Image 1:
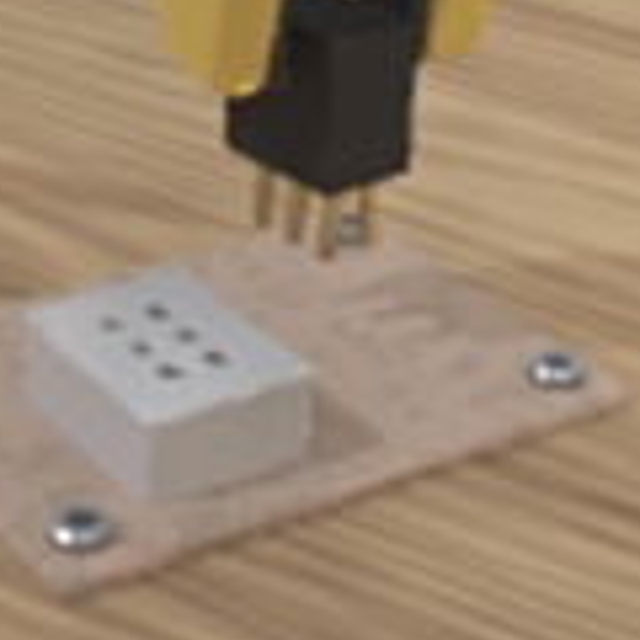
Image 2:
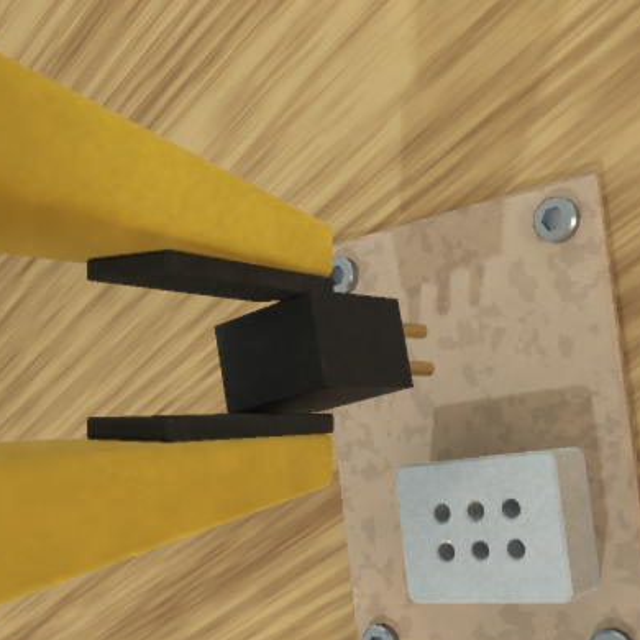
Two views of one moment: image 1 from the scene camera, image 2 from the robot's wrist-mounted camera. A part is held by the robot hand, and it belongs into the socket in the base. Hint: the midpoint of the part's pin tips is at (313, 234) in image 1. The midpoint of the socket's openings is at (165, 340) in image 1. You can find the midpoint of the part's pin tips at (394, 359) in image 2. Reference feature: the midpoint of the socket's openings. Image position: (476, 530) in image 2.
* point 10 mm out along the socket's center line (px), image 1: (169, 247)
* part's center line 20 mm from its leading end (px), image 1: (319, 52)
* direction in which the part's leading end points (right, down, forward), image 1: [-0.02, 0.93, 0.36]
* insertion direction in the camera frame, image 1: [-0.04, 0.92, 0.40]
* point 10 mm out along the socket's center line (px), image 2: (436, 540)
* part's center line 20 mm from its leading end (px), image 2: (294, 356)
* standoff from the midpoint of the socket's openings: 0.13 cm
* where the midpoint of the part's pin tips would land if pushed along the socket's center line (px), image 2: (399, 359)
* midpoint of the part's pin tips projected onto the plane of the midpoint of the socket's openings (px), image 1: (313, 246)

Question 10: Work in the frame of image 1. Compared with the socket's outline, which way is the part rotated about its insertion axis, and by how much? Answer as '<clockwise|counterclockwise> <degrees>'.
counterclockwise 4

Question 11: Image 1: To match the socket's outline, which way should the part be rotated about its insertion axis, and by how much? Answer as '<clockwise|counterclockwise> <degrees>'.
clockwise 4

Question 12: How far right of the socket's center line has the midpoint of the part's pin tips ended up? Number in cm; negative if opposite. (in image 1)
1.41

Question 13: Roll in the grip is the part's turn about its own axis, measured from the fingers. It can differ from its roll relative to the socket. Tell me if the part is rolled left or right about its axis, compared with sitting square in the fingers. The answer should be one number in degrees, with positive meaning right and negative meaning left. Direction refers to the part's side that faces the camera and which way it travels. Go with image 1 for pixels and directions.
12

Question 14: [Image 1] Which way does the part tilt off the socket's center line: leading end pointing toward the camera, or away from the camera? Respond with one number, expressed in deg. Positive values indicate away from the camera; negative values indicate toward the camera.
-2

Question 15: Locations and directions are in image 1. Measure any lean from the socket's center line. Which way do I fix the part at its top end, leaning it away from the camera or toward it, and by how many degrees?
Toward the camera, 2°

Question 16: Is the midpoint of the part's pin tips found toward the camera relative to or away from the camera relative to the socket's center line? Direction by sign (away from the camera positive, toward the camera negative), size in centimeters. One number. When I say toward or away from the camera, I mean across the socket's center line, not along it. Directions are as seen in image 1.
2.09

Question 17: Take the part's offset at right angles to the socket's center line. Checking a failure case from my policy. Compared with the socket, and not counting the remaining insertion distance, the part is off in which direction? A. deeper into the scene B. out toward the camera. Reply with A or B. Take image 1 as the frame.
A
